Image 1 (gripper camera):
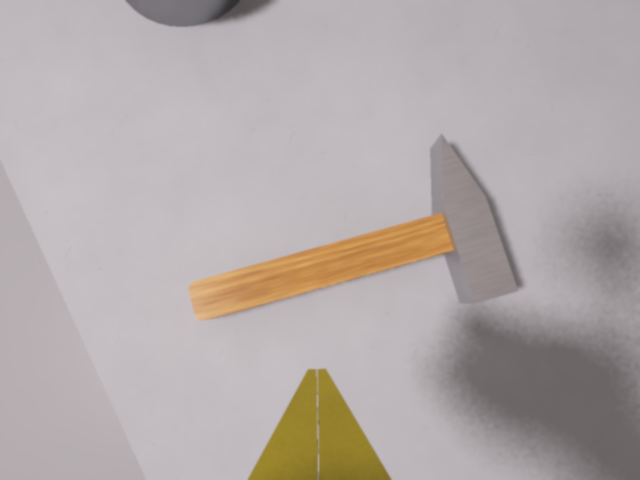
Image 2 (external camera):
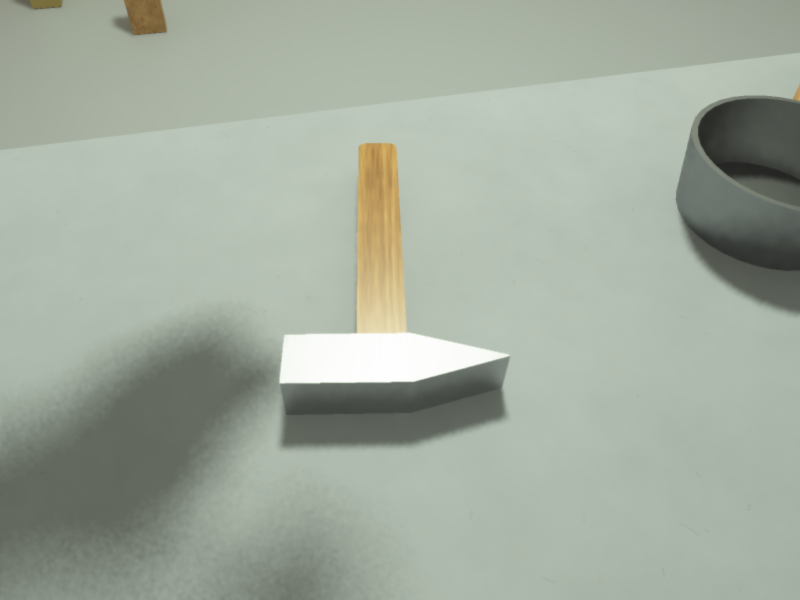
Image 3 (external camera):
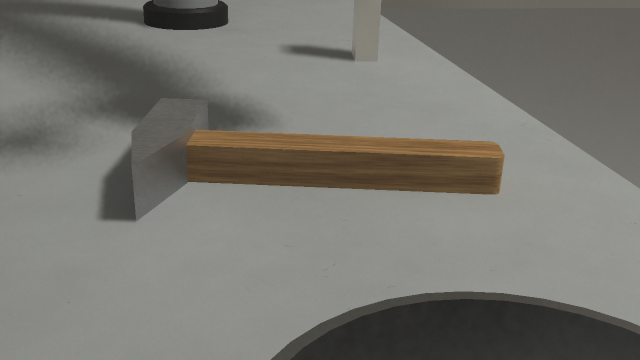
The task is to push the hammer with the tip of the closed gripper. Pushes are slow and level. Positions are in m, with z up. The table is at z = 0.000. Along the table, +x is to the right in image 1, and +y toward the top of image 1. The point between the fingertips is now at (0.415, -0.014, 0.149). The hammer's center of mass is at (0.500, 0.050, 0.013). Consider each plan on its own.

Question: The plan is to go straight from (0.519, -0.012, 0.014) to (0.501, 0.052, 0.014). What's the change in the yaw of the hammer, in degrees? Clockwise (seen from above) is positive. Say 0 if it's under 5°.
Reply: 0

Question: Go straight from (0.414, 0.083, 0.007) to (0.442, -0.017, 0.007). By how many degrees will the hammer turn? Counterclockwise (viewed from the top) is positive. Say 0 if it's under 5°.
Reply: 49

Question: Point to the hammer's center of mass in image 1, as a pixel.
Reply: (452, 236)

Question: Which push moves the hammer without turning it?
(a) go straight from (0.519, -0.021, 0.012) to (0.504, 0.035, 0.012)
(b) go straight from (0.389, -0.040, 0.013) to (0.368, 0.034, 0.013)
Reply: (a)

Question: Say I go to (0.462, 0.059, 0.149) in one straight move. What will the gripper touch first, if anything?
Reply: Nothing

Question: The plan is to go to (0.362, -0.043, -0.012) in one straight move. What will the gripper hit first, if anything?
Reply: The table

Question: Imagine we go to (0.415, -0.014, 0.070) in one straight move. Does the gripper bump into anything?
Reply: No

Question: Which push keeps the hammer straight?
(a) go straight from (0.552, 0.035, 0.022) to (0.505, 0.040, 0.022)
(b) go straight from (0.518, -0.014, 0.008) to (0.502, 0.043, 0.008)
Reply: (b)
